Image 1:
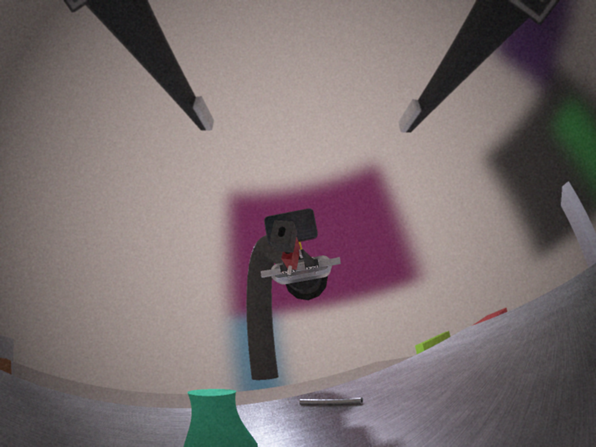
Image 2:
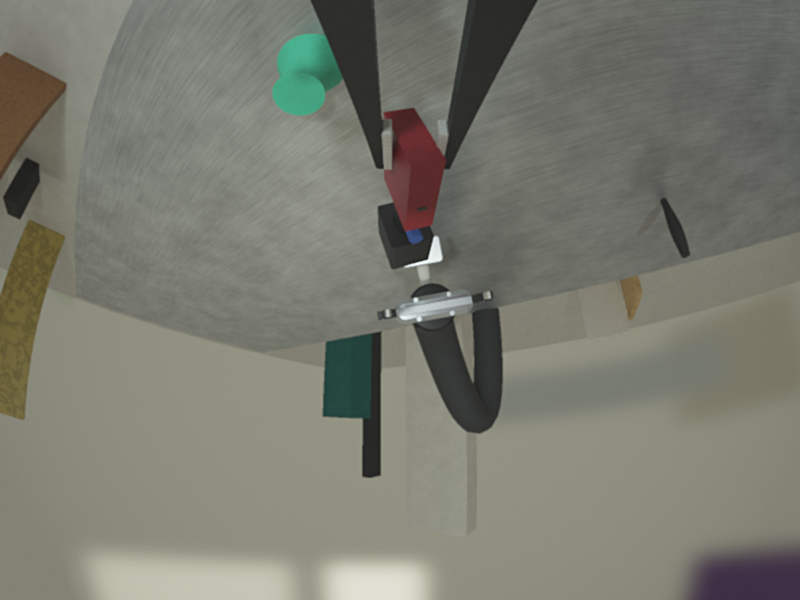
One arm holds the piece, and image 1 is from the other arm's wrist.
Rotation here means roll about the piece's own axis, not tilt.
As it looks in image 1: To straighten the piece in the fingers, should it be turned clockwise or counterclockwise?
counterclockwise

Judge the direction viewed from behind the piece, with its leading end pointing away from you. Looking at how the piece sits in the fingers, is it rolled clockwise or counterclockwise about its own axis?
counterclockwise

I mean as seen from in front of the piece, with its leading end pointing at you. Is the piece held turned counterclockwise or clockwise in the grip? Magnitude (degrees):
18 degrees clockwise

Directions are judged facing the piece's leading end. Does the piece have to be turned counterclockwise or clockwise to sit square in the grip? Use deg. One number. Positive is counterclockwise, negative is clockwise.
18
